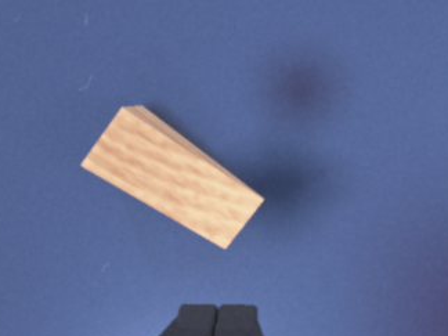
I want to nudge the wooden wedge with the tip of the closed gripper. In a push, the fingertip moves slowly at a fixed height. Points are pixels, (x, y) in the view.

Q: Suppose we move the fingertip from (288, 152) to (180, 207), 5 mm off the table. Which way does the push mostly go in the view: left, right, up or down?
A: left

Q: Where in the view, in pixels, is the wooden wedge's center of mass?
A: (162, 168)

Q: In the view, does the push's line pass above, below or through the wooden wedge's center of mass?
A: Below it

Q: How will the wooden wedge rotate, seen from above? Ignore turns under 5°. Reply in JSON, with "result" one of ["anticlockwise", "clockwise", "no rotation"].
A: {"result": "clockwise"}
